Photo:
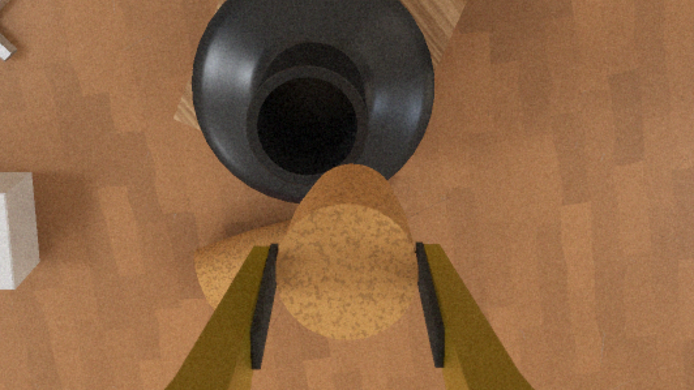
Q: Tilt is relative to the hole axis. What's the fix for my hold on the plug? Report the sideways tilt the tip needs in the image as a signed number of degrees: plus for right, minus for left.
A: -2.1°
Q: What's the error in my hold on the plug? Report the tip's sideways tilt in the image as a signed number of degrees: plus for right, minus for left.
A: 2.1°
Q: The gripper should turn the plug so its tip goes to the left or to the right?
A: So the tip goes to the left.
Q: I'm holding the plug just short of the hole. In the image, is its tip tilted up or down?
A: Down
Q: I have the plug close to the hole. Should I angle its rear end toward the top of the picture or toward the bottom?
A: Bottom
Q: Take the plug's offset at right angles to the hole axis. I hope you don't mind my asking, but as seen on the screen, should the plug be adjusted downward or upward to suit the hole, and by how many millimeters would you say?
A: Upward, 12.9 mm
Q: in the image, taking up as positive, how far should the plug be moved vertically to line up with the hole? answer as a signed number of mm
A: +12.9 mm
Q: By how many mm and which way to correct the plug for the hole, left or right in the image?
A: 11.1 mm left
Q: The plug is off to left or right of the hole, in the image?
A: Right
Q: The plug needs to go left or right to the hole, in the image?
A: Left
